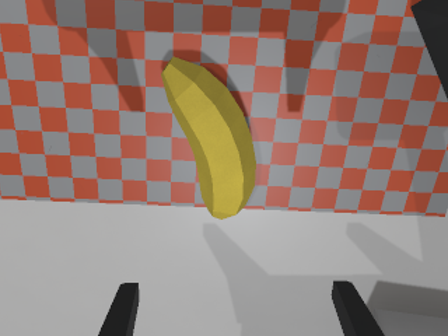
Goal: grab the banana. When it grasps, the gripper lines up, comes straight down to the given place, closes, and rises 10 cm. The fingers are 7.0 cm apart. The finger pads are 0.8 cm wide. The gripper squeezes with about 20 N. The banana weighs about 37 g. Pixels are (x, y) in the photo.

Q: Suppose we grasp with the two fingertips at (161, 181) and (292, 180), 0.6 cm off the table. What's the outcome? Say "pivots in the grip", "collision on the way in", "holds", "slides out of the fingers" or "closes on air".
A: holds
